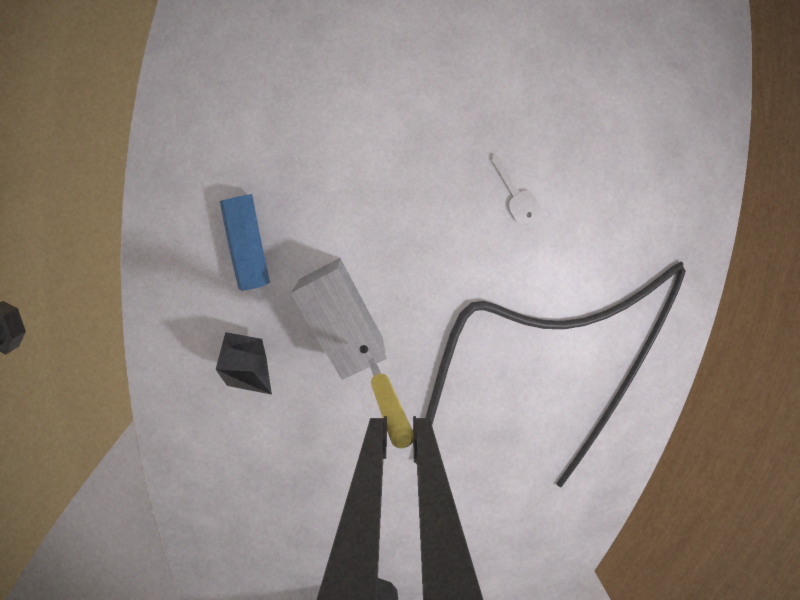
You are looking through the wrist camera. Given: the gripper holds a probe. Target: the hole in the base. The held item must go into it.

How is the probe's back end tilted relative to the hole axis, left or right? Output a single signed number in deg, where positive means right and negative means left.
6.1

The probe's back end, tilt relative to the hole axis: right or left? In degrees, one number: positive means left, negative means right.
-6.1

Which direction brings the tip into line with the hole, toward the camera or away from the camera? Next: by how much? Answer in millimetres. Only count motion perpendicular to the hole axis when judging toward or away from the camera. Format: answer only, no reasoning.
away, 0.1 mm

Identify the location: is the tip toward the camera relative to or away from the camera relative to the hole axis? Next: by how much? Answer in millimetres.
toward, 0.1 mm

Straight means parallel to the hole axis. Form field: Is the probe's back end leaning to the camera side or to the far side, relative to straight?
The back end leans 2.9° to the camera side.
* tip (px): (370, 357)
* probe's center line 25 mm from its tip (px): (377, 374)
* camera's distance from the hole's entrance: 25.0 cm
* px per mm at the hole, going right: 1.6
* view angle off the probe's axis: 22.1 degrees
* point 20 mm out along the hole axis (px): (364, 363)
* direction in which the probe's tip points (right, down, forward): [-0.21, -0.22, 0.95]
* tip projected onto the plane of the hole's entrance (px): (369, 348)
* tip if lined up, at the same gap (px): (364, 358)
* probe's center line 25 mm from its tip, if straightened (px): (372, 377)
